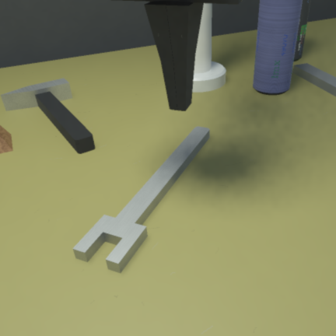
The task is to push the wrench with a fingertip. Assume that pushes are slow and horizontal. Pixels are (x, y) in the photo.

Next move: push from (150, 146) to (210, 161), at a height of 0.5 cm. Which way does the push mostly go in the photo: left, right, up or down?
right

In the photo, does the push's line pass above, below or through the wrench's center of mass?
Above it

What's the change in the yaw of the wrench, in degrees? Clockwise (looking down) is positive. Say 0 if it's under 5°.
23
